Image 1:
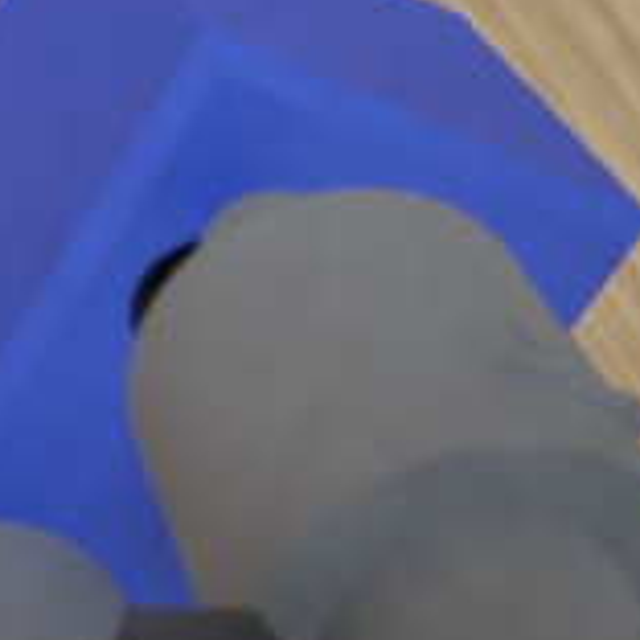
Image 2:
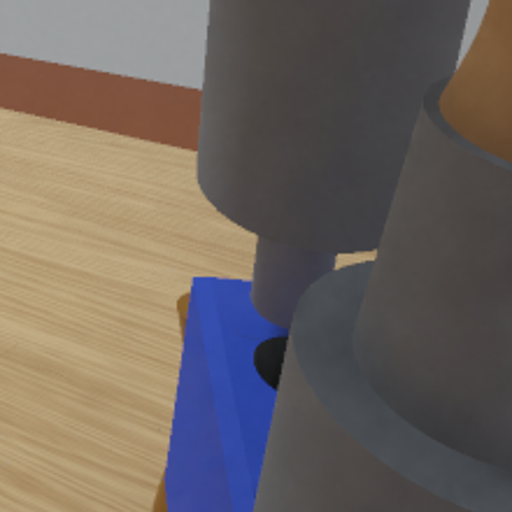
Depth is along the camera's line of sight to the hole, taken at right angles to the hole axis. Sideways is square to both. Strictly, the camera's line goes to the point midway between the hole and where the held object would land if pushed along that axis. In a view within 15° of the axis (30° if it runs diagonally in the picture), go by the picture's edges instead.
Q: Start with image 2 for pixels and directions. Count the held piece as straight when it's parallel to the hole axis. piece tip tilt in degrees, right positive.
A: 2.1

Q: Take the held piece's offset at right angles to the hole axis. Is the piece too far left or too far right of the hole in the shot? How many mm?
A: Left, 1.8 mm

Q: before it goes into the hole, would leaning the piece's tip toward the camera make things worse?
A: no

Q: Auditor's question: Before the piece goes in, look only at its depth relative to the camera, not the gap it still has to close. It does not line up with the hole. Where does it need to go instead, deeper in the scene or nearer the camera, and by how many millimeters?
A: Nearer the camera, 4.3 mm
